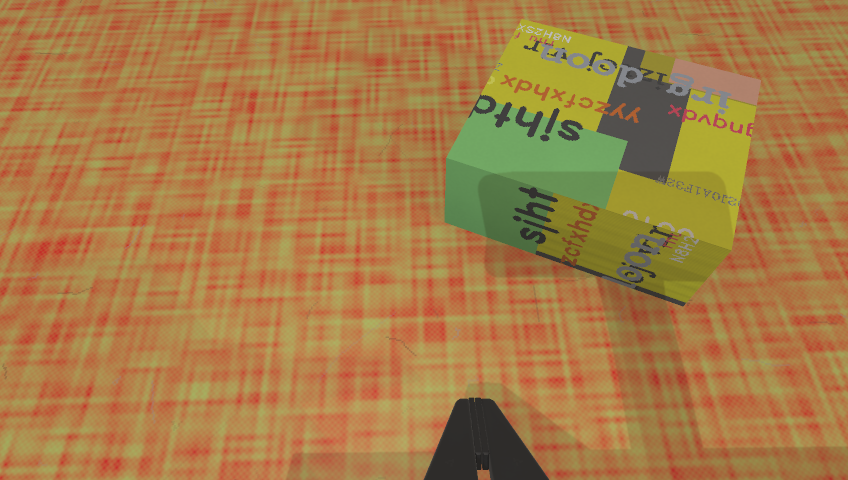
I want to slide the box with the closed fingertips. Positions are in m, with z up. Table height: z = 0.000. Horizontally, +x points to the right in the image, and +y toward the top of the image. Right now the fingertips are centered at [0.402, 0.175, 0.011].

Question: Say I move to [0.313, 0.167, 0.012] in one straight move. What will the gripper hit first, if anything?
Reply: Nothing

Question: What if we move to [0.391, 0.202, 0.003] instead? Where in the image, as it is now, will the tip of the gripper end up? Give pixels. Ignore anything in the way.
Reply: [424, 310]

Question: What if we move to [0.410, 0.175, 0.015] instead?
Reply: [513, 399]

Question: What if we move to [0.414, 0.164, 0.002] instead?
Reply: [525, 463]
